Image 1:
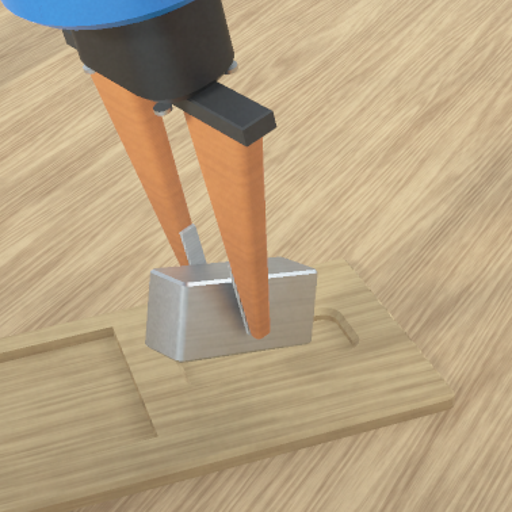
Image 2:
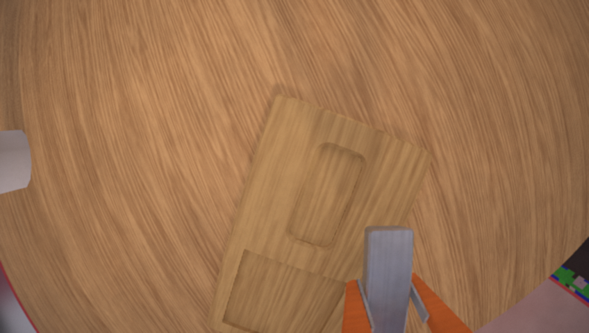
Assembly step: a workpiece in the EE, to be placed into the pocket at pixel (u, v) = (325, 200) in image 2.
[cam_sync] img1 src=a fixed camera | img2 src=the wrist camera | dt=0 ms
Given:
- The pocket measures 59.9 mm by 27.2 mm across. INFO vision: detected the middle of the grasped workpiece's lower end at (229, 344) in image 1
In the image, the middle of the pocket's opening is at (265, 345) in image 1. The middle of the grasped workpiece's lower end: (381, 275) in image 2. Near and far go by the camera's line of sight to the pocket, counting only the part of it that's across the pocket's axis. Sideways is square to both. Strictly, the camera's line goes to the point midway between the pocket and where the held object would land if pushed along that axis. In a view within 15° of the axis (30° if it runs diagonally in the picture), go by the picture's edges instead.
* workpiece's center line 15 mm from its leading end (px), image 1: (233, 298)
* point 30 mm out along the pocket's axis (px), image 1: (258, 271)
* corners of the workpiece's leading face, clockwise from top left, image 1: (146, 346), (274, 328), (310, 343), (179, 363)
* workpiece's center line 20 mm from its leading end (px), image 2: (387, 285)
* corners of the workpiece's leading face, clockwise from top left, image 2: (366, 227), (400, 227), (393, 318), (360, 319)
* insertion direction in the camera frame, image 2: [0.07, -0.12, 0.99]
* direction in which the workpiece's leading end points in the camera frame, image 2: [0.19, 0.18, 0.96]
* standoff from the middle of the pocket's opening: 29.2 mm
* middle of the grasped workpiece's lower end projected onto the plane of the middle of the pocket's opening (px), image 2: (370, 251)
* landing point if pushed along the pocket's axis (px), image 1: (238, 420)
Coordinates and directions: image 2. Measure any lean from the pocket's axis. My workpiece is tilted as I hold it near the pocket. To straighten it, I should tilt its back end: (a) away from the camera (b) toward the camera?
a
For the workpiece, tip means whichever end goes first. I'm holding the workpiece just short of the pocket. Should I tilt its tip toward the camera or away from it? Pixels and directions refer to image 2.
Toward the camera.
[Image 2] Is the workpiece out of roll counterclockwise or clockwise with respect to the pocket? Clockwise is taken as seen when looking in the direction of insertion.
counterclockwise
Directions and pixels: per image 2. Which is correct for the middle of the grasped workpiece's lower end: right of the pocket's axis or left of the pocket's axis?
right
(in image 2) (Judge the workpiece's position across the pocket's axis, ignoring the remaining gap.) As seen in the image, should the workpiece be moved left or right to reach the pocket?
Left
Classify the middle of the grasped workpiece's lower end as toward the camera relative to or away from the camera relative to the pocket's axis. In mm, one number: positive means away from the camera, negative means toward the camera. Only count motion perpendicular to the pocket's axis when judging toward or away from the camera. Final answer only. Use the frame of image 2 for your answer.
41.8
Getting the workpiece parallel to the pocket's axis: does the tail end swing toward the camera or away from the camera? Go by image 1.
toward
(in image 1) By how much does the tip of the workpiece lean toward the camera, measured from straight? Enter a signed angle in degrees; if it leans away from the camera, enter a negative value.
16°
